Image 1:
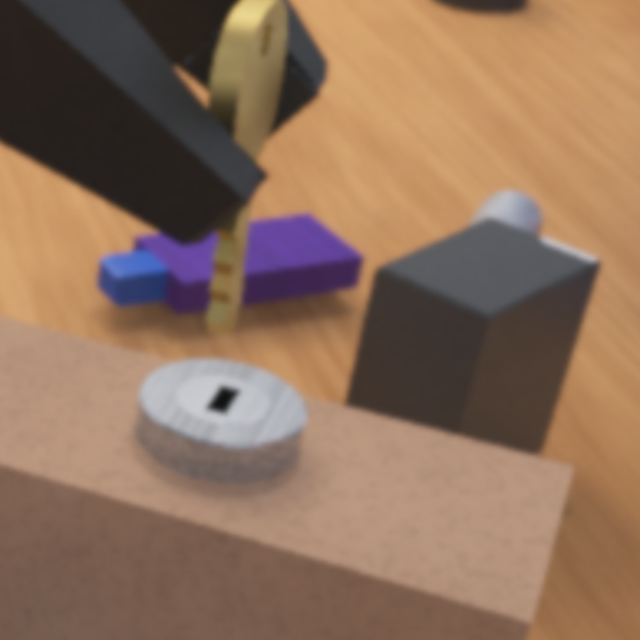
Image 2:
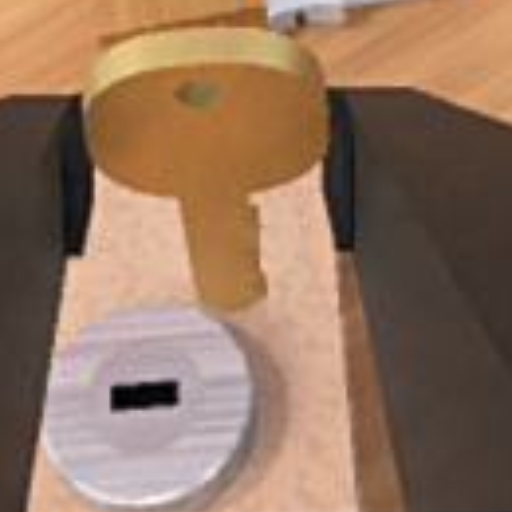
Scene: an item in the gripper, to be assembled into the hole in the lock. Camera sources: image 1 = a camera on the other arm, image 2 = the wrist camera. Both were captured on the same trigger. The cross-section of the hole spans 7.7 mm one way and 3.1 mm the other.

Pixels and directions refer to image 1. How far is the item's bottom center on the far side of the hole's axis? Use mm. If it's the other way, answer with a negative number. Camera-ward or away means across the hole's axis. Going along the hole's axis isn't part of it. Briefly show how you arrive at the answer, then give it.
Image 1: bottom at (221, 330), hole at (223, 399)
Image 2: bottom at (234, 300), hole at (144, 395)
Let g be the gap along the axis, d the offset away from image 1's camera, and s the offset to the right in image 1
s ≈ -1.8 mm
In image 1 it looks 8.8 mm out along the axis: 0.86 g + 0.51 d = 8.8
In image 2 it looks 11.5 mm across the axis (right is positive): -0.99 d + 0.12 s = 11.5
Solving: g = 17.3 mm, d = -11.8 mm
Final answer: -11.8
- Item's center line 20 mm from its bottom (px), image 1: (235, 190)
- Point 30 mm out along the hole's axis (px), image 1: (258, 205)
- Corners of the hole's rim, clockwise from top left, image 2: (110, 385), (179, 379), (179, 406), (109, 412)
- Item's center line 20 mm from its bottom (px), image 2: (219, 198)
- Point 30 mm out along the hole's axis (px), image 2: (93, 250)
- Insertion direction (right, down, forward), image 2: [0.12, 0.70, 0.70]
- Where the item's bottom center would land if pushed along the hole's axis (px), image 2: (253, 380)
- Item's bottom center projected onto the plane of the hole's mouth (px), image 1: (202, 441)
